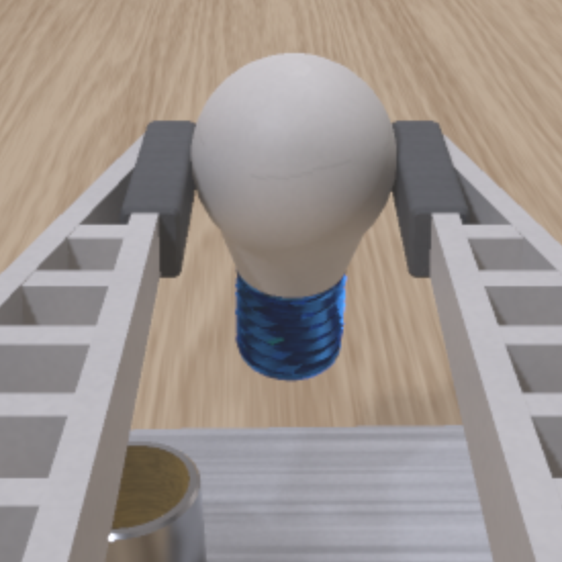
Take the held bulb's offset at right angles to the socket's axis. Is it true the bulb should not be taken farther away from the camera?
Yes

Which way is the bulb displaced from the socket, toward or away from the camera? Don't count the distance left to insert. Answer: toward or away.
away

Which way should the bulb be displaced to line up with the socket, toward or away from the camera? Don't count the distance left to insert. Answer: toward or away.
toward

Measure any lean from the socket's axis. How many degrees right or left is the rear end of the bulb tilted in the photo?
2° right.

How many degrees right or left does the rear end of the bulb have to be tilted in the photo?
2° left.

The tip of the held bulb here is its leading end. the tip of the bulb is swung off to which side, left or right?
left

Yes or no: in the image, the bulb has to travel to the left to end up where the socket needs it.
Yes

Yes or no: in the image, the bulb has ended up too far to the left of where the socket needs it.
No

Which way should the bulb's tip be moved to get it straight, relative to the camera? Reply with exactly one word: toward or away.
toward

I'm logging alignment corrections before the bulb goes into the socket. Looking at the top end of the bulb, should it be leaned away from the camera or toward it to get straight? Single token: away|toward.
away
